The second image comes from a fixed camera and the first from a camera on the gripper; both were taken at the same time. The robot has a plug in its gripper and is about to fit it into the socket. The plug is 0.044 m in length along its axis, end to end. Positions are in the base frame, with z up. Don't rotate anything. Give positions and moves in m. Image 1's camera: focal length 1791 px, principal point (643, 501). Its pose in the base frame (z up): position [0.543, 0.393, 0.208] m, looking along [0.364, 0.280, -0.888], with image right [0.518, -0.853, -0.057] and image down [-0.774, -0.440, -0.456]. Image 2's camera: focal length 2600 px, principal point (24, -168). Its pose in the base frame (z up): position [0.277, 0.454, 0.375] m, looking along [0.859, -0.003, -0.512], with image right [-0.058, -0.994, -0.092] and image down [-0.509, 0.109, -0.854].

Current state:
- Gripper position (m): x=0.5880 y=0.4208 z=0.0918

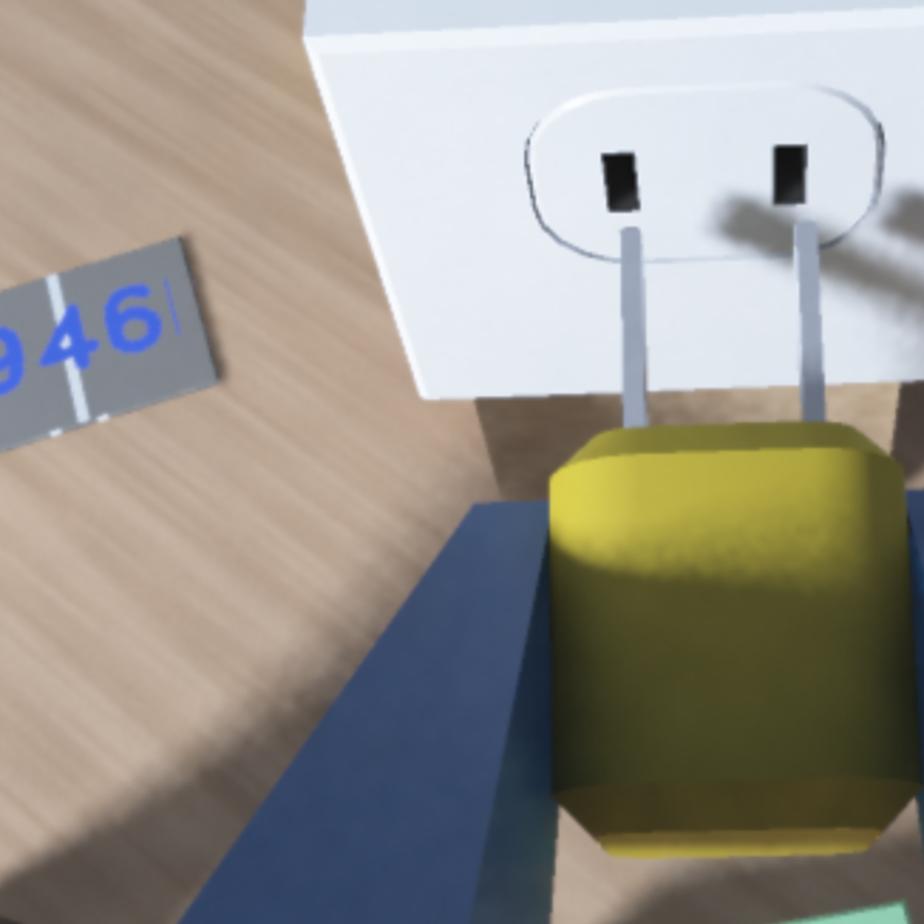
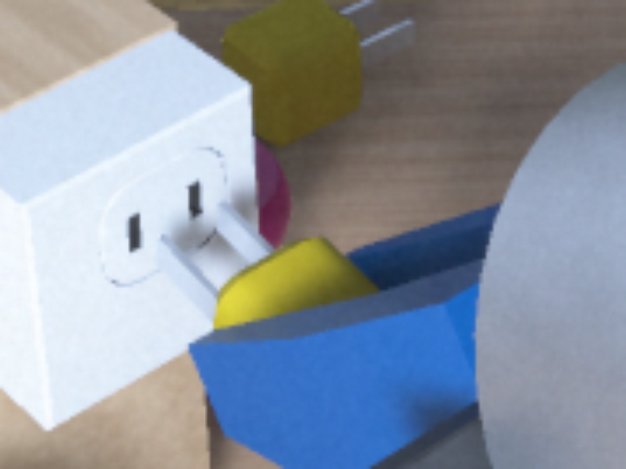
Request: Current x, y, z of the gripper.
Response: x=0.5880 y=0.4208 z=0.0918

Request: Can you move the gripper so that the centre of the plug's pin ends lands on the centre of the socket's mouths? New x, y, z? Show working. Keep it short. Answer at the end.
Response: Now at x=0.5880 y=0.4208 z=0.0918
Move by x=0.0042 y=0.0036 z=0.0000
x: 0.5880 + 0.0042 = 0.5922
y: 0.4208 + 0.0036 = 0.4244
z: 0.0918 + 0.0000 = 0.0918
Answer: x=0.5922 y=0.4244 z=0.0918
